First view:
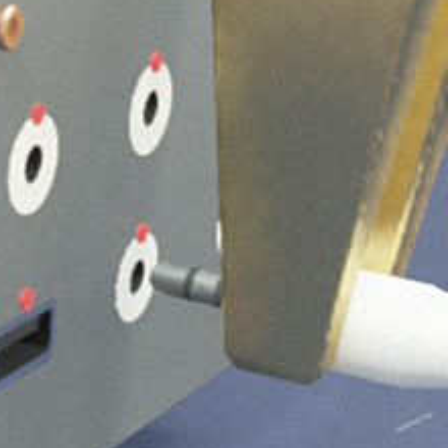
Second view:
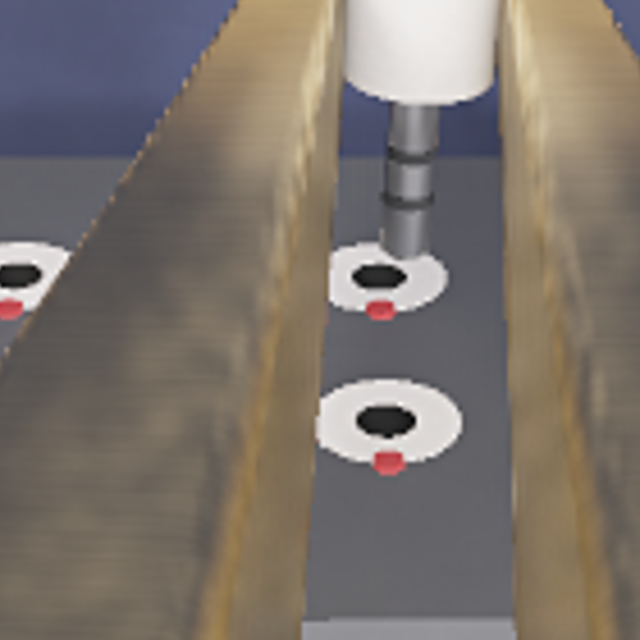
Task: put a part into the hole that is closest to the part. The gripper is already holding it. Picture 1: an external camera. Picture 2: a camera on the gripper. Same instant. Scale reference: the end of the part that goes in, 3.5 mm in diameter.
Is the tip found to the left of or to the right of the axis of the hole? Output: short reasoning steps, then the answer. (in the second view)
Tip at [403, 252], hole at [378, 277]
Gap along the axis ≈ 2.7 mm
Pushed straight in, it lands at [403, 286]
Its miss has a component of 24.6 px right
Scale that way ≈ 14.15 px/mm
Offset = 24.6 / 14.15 = 1.7 mm
Answer: right
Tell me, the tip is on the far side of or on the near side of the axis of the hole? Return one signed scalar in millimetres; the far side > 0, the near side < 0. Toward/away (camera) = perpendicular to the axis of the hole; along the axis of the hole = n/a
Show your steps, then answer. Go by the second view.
The second view: tip at [403, 252], hole at [378, 277]
The first view: tip at [154, 275], hole at [136, 277]
Let g be the gap along the axis, d the offset away from the second view's camera, and s the offset to the right in the second view
s ≈ 1.7 mm
In the second view it looks 1.8 mm out along the axis: 0.86 g + 0.5 d = 1.8
In the first view it looks -0.6 mm across the axis (down is positive): 0.95 d + 0.31 s = -0.6
Solving: g = 2.8 mm, d = -1.2 mm
Answer: -1.2
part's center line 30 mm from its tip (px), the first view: [427, 339]
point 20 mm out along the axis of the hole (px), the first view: [315, 315]
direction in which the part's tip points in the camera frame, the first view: [-0.81, -0.24, 0.53]
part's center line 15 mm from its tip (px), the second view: [418, 57]
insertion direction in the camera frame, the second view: [0.01, 0.94, 0.35]
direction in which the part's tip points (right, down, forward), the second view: [-0.04, 0.94, 0.35]
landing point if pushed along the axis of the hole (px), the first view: [130, 270]
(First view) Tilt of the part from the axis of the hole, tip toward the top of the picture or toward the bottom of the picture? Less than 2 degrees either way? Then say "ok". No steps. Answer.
ok
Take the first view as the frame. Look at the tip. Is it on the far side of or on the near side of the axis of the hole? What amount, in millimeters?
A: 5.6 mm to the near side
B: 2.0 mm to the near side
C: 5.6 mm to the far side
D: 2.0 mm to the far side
B
